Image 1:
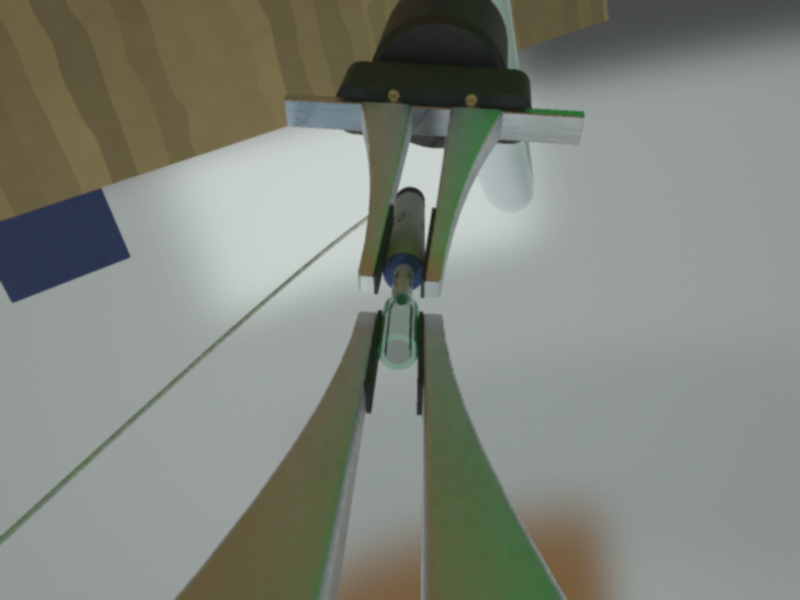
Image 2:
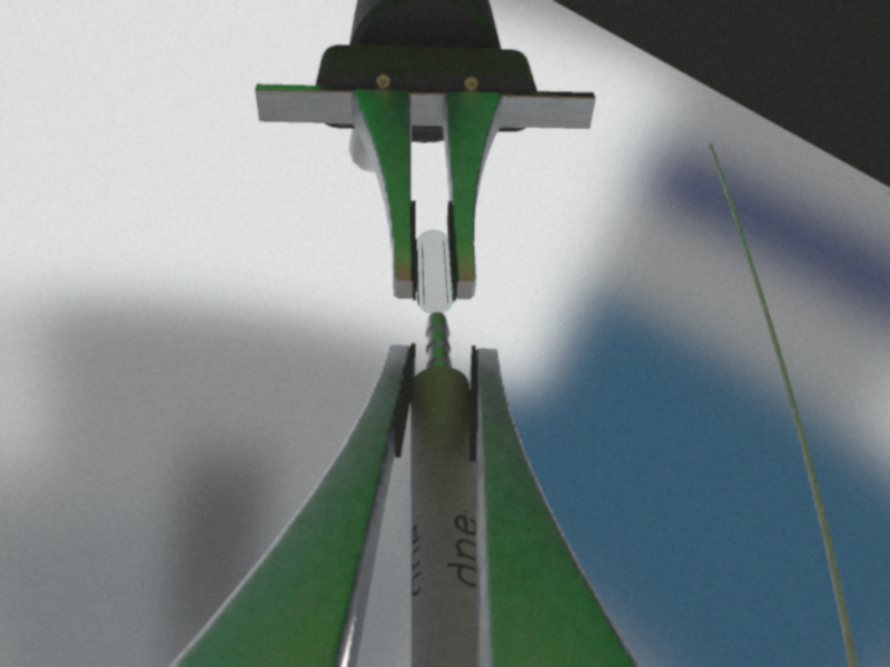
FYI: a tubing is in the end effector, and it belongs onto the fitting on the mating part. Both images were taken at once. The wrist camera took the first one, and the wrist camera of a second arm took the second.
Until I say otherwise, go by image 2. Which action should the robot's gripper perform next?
It's lined up and straight, so slide it straight on.
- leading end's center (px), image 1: (401, 309)
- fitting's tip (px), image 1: (401, 300)
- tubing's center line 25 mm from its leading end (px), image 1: (398, 349)
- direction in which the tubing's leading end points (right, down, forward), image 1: [0.03, -0.38, 0.93]
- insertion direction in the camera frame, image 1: [0.03, -0.38, 0.93]
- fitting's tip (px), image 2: (437, 319)
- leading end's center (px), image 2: (435, 300)
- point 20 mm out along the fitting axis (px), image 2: (435, 272)
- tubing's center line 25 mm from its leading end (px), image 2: (433, 246)
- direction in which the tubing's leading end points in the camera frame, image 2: [0.04, 0.67, -0.74]
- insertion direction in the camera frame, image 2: [0.04, 0.67, -0.74]
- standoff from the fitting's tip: 7 mm
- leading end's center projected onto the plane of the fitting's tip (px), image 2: (436, 318)
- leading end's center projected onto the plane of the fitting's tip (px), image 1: (401, 300)
